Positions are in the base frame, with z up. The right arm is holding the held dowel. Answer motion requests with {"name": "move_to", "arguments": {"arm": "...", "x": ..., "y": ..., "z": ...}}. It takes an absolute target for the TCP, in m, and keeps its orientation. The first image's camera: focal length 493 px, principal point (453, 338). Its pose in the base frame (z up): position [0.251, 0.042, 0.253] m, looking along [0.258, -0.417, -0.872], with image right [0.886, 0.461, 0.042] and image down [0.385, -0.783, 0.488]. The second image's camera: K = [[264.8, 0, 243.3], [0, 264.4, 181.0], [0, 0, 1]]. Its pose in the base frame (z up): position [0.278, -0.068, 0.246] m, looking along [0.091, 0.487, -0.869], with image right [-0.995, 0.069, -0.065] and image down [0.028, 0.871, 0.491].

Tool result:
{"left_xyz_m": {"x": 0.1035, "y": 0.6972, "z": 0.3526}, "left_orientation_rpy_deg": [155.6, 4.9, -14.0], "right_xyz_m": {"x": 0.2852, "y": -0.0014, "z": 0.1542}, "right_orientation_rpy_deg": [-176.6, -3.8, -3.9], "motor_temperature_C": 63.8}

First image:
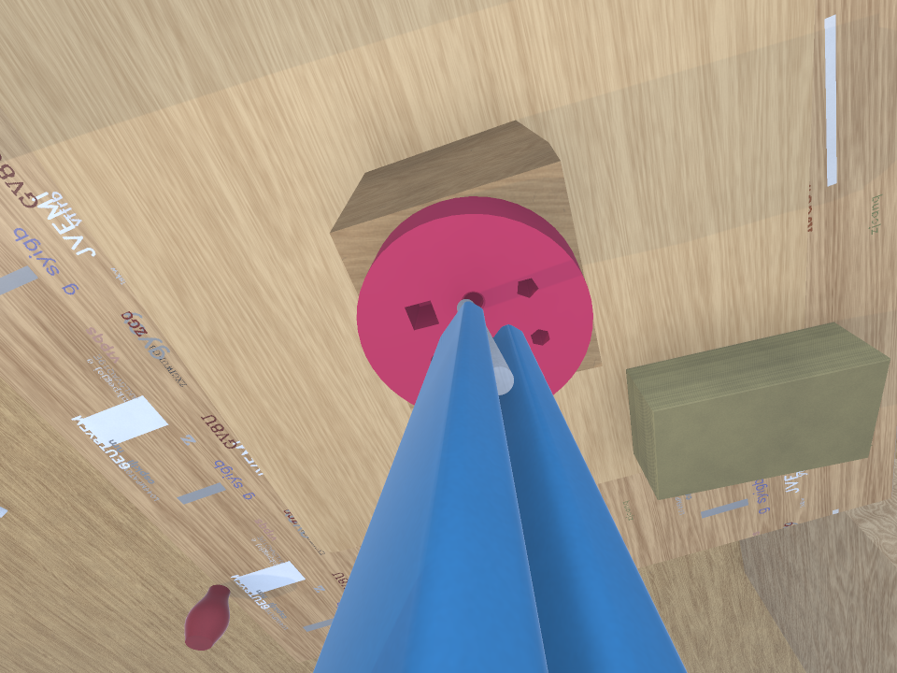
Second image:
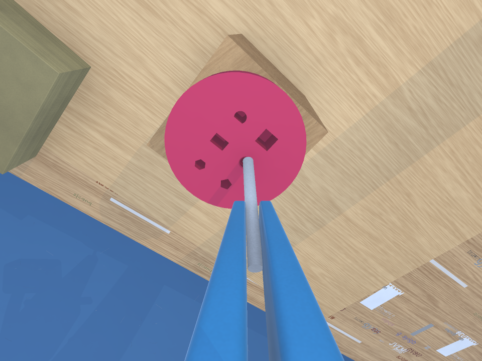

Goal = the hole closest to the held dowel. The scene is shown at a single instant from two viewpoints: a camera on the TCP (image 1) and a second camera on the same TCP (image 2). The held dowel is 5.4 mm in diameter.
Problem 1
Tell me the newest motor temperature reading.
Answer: 63.8 C
